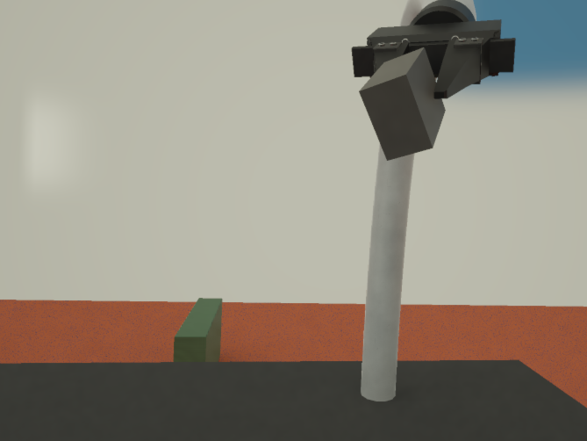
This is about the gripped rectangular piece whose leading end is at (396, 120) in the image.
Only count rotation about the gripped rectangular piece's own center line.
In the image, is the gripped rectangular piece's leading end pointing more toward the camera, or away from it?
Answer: Toward
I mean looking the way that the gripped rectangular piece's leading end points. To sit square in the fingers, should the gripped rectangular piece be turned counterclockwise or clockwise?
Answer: Counterclockwise
